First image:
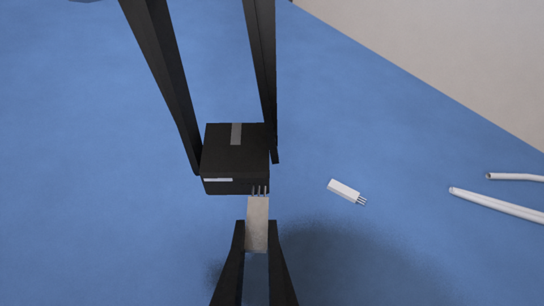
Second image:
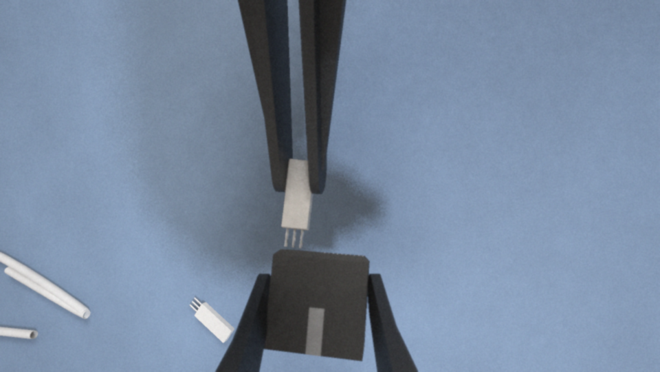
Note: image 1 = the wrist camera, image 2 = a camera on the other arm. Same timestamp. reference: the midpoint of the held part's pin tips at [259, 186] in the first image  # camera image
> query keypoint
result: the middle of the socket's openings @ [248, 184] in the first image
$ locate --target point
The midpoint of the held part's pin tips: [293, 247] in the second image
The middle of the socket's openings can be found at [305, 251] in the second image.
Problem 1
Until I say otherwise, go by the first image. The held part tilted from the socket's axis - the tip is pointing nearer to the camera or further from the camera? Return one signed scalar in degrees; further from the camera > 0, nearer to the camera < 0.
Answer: 2
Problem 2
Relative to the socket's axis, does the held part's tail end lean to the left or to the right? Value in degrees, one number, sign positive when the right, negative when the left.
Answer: -2
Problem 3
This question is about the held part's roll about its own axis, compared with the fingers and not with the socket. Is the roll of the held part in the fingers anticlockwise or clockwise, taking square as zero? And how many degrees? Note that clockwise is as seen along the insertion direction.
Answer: Can't tell exactly from this view: somewhere between 28° clockwise and 4° anticlockwise. A closer look or another angle would help.
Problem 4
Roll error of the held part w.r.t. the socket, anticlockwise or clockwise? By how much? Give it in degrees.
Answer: Can't tell exactly from this view: probably between 17° clockwise and 16° anticlockwise. A closer look or another angle would help.
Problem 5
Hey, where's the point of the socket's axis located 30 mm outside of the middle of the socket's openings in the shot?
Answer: [246, 252]
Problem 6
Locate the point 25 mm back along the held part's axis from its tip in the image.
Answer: [256, 241]
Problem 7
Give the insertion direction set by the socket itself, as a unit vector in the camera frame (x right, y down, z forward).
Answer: [-0.01, -0.81, 0.59]
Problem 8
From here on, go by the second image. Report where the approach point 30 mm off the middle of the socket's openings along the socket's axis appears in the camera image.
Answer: [313, 161]
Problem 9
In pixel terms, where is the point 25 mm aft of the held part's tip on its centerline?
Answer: [301, 172]
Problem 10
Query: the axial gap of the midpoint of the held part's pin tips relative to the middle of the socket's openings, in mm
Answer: 1 mm
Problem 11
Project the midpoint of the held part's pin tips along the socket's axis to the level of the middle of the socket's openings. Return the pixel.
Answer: [292, 249]
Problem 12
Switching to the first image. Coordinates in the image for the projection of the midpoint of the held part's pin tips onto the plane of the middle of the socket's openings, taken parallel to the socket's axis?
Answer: [259, 184]
